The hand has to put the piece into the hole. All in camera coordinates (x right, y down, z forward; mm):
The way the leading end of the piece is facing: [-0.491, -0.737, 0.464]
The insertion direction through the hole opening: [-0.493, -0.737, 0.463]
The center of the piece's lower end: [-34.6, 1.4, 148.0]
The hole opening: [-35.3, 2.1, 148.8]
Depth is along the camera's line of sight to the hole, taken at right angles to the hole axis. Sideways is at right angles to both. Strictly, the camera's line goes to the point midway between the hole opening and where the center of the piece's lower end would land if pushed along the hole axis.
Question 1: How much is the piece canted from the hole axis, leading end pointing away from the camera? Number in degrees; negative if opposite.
0
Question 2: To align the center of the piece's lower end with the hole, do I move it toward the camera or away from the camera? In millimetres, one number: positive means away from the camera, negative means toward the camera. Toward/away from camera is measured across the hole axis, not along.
1.1
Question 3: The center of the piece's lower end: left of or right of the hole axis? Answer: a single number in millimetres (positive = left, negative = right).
-0.8
